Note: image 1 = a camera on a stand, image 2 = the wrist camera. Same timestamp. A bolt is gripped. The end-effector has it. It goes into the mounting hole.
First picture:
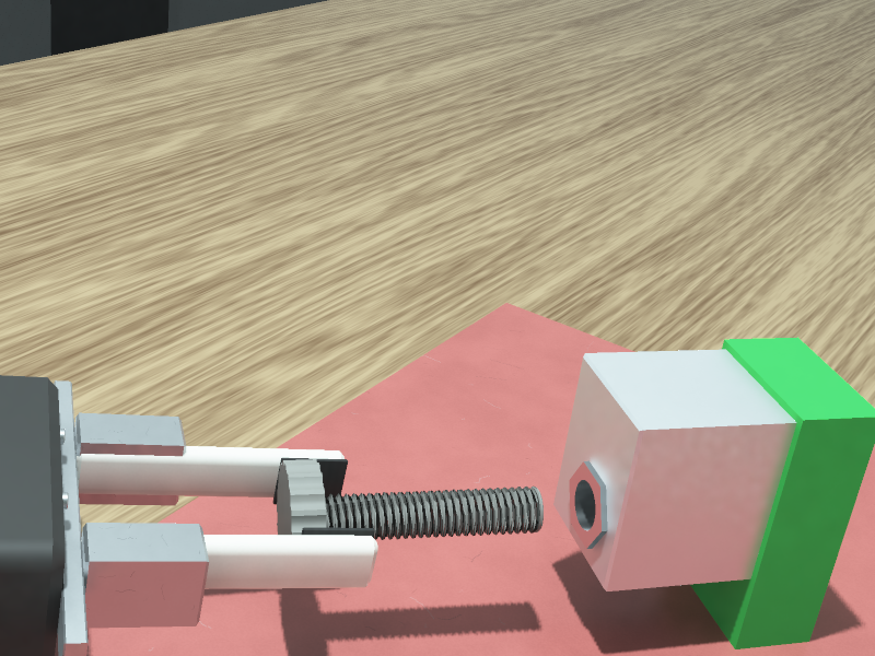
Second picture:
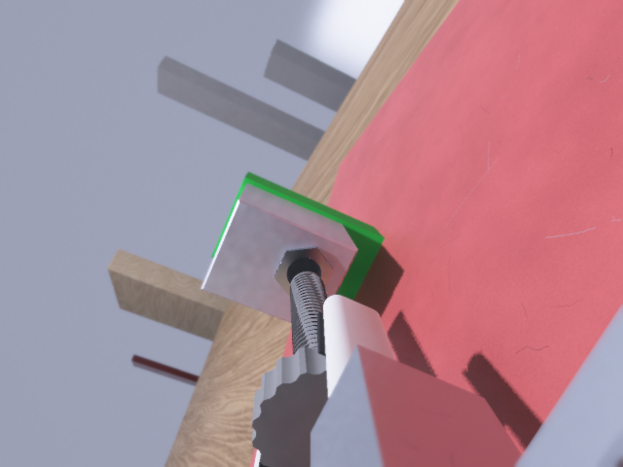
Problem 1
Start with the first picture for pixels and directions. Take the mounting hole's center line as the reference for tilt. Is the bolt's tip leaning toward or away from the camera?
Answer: It's leaning toward the camera.
